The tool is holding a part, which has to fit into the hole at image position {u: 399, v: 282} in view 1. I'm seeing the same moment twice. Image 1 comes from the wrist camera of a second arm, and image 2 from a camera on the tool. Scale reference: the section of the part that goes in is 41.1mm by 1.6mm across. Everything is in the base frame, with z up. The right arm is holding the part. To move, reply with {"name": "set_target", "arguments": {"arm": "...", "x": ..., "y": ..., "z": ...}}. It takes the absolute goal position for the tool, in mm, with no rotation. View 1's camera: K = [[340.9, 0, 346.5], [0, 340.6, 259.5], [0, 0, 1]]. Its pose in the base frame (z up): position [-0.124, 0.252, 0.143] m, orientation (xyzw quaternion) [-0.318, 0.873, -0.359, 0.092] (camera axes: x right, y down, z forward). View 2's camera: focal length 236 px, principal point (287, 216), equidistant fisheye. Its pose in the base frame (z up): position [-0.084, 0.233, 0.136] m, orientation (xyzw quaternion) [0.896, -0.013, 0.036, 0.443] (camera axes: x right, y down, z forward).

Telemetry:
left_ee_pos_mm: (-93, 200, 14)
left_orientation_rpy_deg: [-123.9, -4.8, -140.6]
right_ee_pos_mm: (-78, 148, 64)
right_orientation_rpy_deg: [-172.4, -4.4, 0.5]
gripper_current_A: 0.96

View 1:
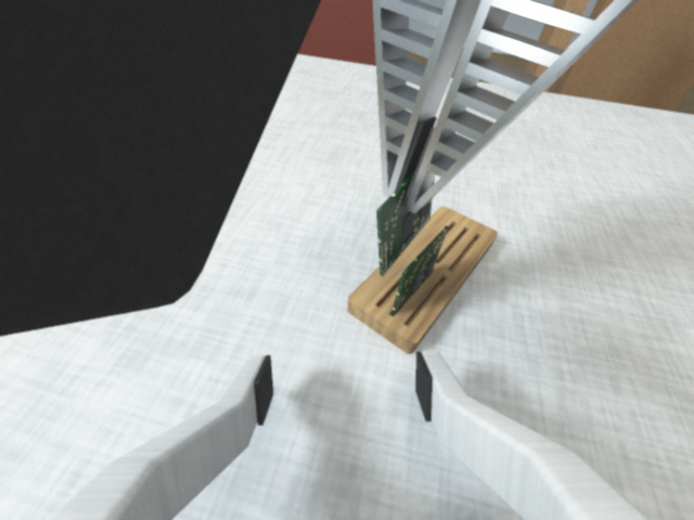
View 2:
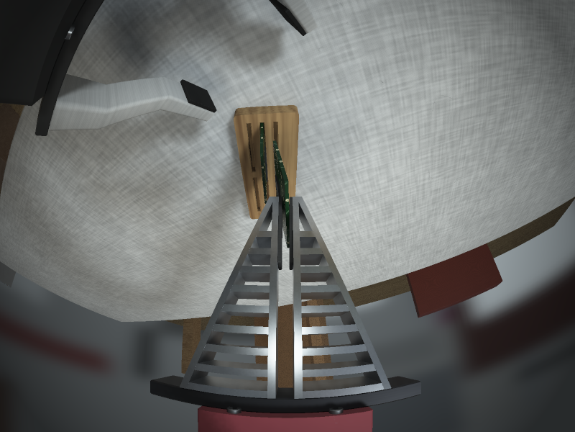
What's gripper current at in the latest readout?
0.96 A
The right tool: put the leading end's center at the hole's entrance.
{"name": "set_target", "arguments": {"arm": "right", "x": -77, "y": 141, "z": 31}}
